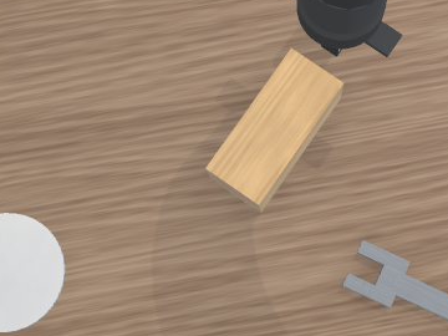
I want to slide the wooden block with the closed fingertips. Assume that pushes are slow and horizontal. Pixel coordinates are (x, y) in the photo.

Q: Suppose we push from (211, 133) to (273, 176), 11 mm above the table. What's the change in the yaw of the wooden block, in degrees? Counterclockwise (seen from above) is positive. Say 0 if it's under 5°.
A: 44

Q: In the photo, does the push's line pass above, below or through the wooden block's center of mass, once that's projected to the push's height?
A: Below it

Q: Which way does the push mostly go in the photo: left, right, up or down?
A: right
